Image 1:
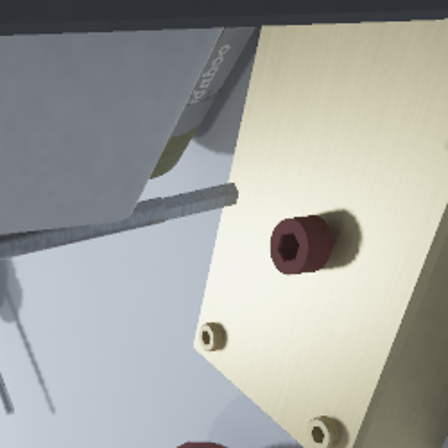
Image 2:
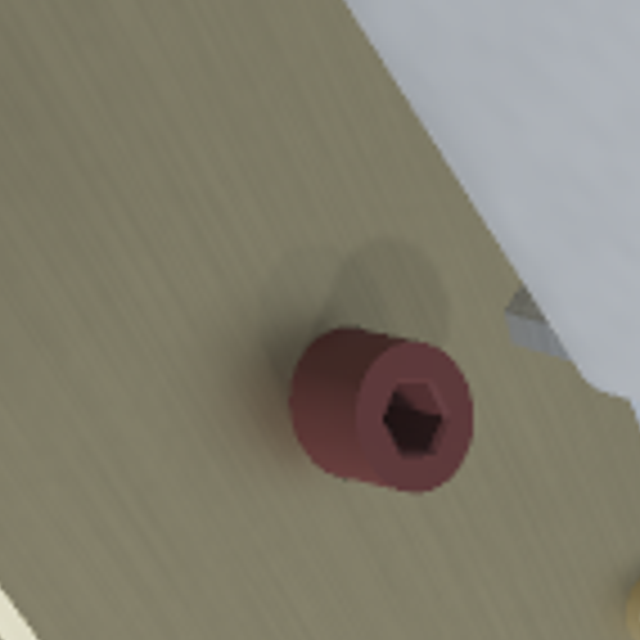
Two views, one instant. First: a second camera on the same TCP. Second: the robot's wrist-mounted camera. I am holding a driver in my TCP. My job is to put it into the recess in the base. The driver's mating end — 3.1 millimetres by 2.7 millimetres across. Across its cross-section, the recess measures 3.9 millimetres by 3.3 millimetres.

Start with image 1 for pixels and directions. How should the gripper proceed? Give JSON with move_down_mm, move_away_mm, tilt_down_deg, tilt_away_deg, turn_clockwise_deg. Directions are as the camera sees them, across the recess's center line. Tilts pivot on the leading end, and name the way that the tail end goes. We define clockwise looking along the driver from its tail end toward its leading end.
{"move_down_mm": 7.6, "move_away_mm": 3.0, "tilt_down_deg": -5, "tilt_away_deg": -2, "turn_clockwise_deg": -6}
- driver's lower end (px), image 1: (232, 193)
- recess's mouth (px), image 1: (288, 247)
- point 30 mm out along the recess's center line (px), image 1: (82, 277)
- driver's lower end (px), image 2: (524, 315)
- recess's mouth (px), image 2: (417, 418)
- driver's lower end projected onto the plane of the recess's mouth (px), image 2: (335, 275)
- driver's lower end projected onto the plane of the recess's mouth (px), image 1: (301, 185)
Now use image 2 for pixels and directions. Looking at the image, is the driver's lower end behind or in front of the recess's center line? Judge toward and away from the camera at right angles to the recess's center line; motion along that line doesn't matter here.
in front
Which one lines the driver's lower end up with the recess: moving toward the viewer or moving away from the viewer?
away
